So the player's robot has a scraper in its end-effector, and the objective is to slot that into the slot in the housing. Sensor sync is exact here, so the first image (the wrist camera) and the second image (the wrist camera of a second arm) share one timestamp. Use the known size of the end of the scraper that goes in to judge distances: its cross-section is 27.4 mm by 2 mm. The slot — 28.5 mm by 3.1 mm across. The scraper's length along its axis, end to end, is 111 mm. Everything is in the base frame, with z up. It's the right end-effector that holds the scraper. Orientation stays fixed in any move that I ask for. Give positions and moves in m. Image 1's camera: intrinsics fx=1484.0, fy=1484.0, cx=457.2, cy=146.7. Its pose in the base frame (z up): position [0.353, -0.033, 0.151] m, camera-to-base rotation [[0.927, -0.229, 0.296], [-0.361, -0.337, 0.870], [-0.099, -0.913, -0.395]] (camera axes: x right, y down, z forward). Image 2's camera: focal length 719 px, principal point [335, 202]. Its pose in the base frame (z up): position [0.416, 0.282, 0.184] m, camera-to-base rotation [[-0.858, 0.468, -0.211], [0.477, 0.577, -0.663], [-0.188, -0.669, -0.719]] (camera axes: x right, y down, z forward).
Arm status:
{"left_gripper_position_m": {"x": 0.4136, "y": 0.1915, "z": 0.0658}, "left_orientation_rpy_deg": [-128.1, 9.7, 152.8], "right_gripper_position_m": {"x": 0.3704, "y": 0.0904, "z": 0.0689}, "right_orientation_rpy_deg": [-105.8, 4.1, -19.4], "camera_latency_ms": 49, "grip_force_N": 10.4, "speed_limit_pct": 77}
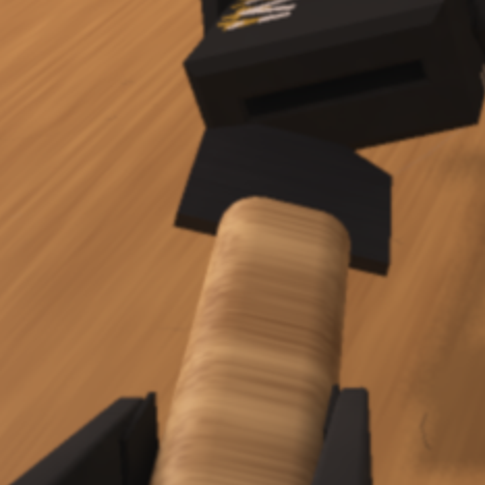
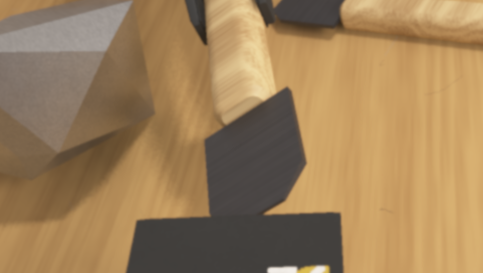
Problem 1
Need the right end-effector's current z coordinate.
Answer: 0.0689 m
